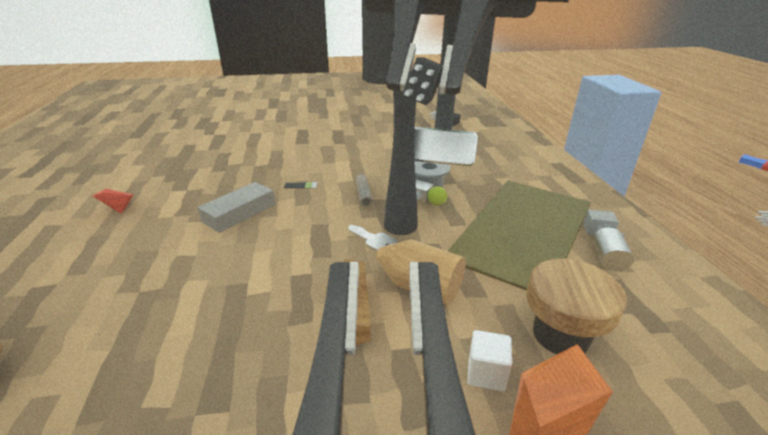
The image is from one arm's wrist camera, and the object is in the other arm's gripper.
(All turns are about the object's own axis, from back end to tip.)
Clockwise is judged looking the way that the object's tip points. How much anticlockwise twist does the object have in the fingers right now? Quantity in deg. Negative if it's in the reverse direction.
18.0
